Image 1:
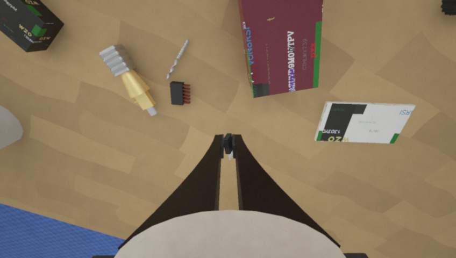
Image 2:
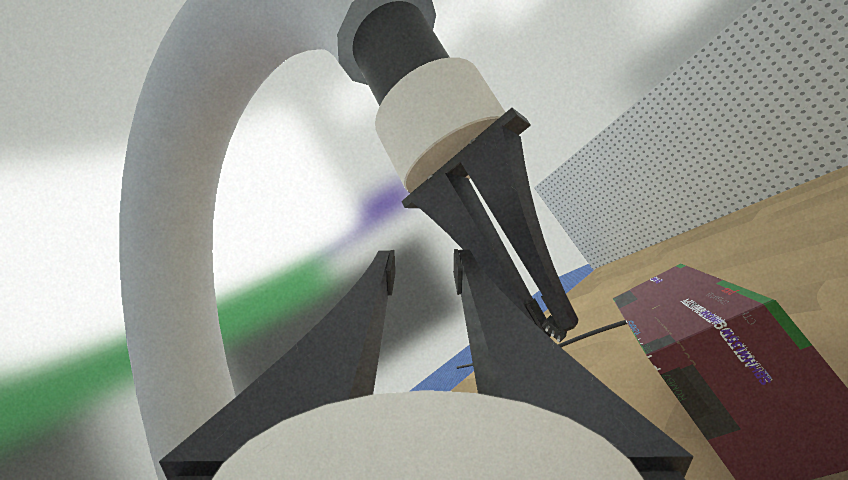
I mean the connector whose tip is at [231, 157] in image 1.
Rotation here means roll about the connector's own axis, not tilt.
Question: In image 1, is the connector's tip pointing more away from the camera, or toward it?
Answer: Away

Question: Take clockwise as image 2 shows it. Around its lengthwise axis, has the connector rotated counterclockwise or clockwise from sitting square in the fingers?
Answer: Counterclockwise

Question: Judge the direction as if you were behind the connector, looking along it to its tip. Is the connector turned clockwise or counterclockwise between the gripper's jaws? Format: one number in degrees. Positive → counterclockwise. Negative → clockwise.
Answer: -19.5
